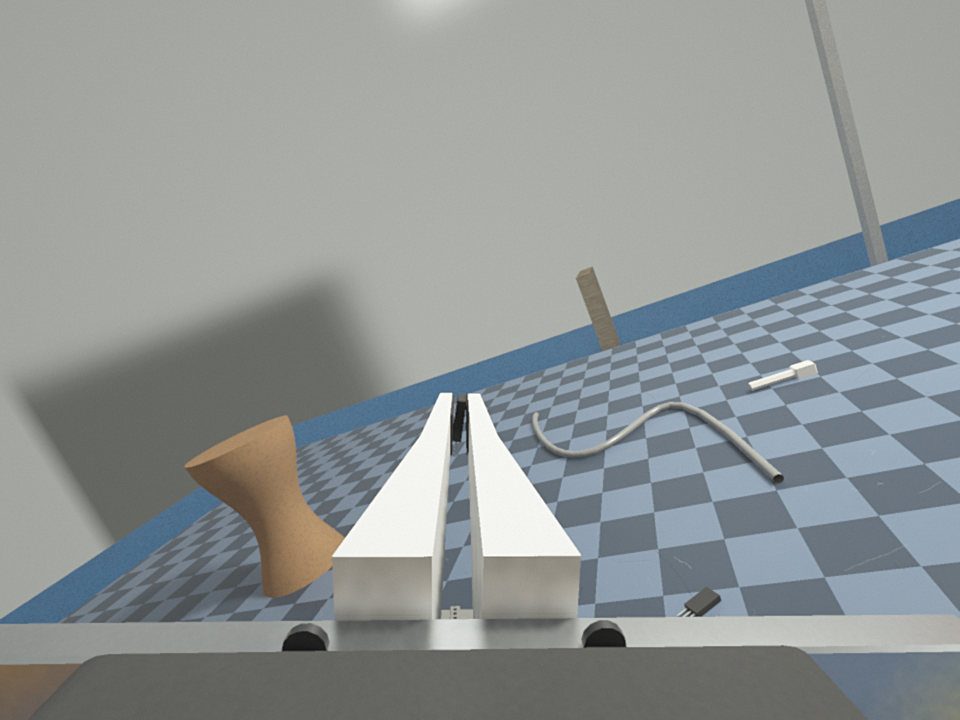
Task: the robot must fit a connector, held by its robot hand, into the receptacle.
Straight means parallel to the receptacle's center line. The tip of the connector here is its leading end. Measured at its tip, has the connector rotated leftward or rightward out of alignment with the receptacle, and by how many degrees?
Leftward, 7°

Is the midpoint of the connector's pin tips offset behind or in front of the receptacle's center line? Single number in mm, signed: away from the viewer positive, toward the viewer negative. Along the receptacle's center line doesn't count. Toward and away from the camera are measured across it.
+0.6
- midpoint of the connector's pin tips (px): [454, 453]
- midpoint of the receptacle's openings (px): [455, 613]
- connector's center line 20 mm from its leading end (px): [461, 405]
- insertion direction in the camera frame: [-0.01, 0.98, 0.17]
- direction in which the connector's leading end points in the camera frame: [-0.14, 0.97, 0.20]
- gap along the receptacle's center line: 69.5 mm
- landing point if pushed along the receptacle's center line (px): [453, 612]
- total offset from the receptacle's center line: 0.8 mm
